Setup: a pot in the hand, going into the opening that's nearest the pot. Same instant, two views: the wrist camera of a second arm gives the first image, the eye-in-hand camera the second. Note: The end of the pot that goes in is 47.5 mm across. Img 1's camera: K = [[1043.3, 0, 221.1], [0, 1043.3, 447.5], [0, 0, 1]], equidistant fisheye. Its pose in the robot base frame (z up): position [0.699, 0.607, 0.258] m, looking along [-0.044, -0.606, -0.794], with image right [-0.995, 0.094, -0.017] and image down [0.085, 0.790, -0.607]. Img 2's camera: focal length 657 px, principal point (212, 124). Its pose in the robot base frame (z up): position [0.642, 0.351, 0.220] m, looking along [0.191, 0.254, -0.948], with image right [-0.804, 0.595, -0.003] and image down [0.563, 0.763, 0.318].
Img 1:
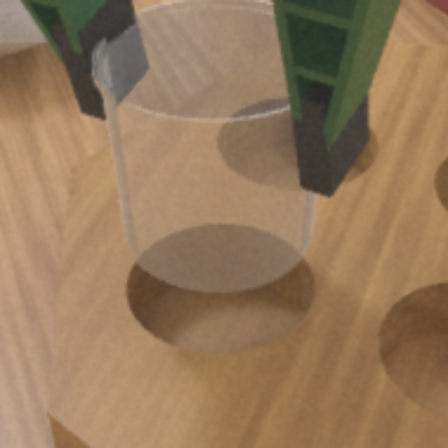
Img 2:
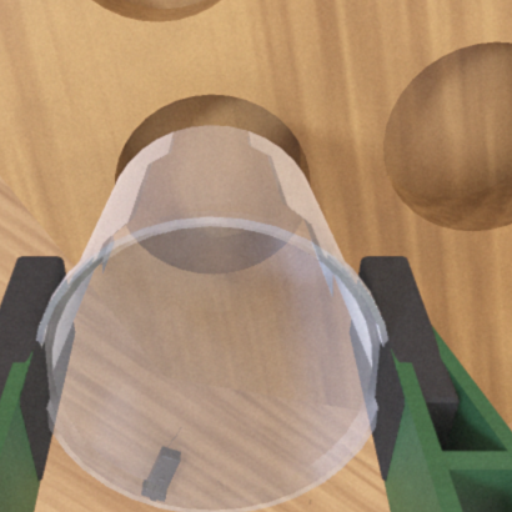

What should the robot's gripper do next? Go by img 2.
It's lined up and straight, so slide it straight in.
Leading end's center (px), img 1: (219, 227)
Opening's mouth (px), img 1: (220, 284)
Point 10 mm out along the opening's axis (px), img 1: (219, 256)
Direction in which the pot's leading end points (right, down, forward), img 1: [0.01, 0.61, 0.79]
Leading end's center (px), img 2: (212, 223)
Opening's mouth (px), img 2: (212, 188)
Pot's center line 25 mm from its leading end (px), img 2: (212, 283)
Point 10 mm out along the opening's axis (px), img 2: (212, 205)
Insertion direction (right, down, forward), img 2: [0.00, -0.32, 0.95]
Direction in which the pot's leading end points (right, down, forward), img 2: [0.00, -0.32, 0.95]
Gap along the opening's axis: 20 mm
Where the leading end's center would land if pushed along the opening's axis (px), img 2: (212, 188)
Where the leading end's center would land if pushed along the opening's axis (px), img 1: (220, 284)
